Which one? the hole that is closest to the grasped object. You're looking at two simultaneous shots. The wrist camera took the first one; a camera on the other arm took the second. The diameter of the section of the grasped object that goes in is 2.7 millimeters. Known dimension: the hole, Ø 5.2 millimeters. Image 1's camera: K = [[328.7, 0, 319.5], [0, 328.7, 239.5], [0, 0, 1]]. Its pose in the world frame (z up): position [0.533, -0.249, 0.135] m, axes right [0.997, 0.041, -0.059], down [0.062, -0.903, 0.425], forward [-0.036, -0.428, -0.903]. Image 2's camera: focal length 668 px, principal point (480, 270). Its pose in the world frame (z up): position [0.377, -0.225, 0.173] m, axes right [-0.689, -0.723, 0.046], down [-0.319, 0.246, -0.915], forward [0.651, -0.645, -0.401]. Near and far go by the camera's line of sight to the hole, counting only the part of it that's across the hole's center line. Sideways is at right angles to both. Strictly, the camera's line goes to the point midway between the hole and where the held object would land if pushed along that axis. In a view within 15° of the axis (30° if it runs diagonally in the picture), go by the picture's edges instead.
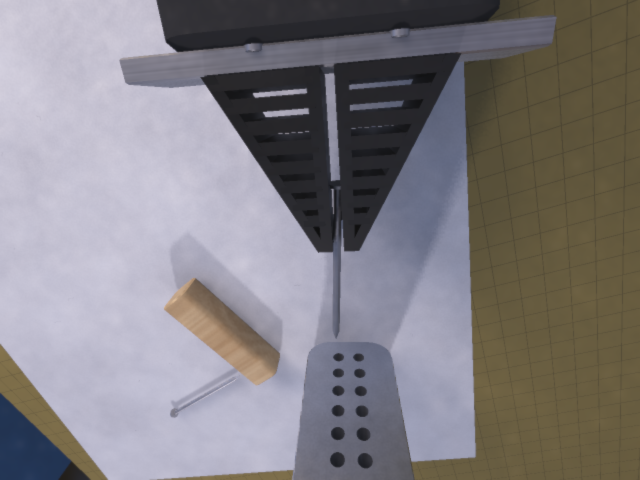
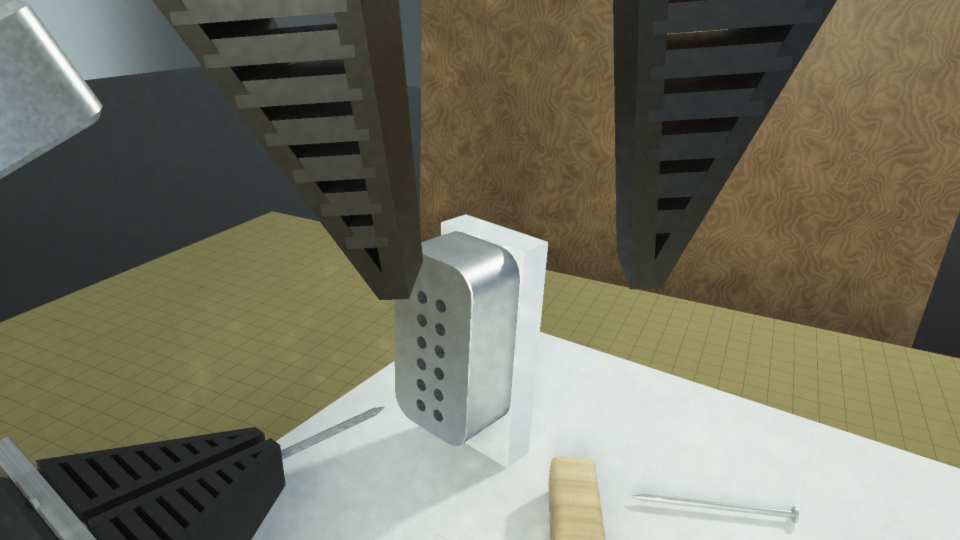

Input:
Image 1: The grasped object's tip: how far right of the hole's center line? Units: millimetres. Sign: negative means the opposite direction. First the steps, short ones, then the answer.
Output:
Leading end at (335, 338), hole at (338, 390)
Gap along the axis ≈ 27.5 mm
Pushed straight in, it lands at (337, 388)
Its miss has a component of 0.6 px left
Scale that way ≈ 2.34 px/mm
Offset = 0.6 / 2.34 = 0.3 mm
=> -0.3
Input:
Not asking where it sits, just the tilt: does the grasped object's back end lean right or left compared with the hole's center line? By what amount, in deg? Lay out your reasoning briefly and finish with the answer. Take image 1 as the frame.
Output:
Leading end at (335, 338)
50 mm back along its center line: (337, 222)
If it were straight, that would be at (332, 220)
The difference has a component of 5.3 px right
At about 3.07 px/mm, that's 5.3 / 3.07 = 1.7 mm
Its back end leans asin(1.7 / 50) = 2° that way, so its leading end points left
=> 2 degrees right
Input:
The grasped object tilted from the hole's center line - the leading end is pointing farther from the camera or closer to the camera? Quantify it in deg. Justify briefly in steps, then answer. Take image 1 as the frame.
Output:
If it were straight, the grasped object would be seen about 48° from end-on
It's seen about 46° from end-on
Its back end leans 48 - 46 = 2° closer to the camera, so its leading end points farther from the camera
=> 2 degrees farther
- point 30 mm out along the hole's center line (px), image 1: (336, 335)
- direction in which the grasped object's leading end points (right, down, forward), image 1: [0.01, 0.89, 0.46]
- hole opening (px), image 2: (439, 373)
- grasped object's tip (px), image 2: (384, 407)
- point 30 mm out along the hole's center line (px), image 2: (377, 406)
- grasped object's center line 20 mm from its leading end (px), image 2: (336, 429)
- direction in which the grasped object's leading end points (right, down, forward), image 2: [0.68, -0.22, 0.69]
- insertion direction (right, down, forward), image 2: [0.66, -0.27, 0.70]
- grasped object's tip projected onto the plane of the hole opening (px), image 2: (439, 376)
